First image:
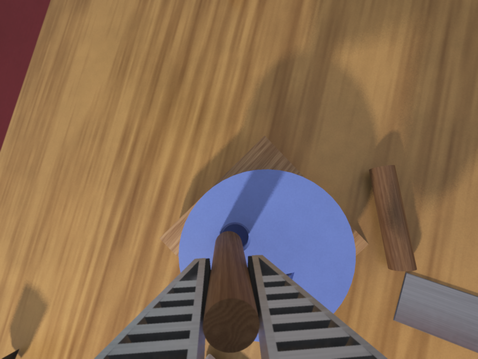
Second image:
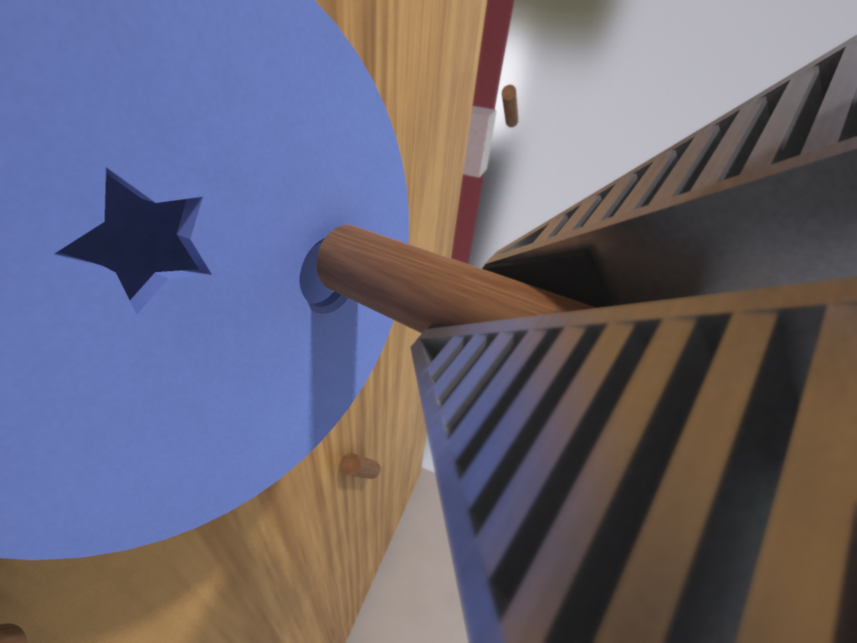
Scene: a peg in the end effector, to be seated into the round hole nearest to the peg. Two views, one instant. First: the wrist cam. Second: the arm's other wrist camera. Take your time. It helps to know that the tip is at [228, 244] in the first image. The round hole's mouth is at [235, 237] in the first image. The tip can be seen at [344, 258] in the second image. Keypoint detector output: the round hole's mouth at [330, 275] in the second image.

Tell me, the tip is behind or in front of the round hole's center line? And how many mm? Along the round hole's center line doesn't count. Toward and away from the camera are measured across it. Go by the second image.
0.0 mm
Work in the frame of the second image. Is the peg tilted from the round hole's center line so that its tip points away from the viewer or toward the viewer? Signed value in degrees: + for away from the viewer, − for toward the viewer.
3
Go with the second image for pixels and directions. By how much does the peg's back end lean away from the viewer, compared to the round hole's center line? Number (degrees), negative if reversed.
-3
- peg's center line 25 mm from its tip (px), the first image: [229, 266]
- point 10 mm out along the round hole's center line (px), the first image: [233, 244]
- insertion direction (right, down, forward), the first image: [0.04, -0.06, 1.00]
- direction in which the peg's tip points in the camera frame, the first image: [-0.05, -0.06, 1.00]
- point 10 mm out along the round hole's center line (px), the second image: [369, 289]
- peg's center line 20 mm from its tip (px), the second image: [424, 291]
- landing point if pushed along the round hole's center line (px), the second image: [336, 256]
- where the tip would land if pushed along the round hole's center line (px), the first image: [228, 242]
